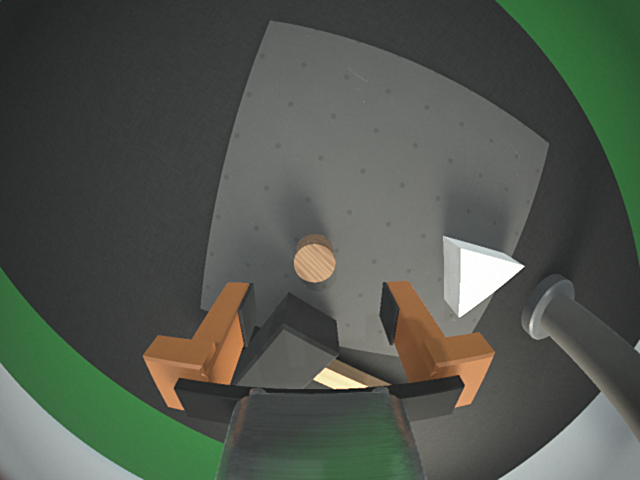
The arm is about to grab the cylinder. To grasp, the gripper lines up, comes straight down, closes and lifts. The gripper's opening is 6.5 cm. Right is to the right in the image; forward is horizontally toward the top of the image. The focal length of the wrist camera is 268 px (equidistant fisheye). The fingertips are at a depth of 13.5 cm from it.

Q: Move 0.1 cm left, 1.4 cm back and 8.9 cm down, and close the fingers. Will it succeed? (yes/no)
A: yes
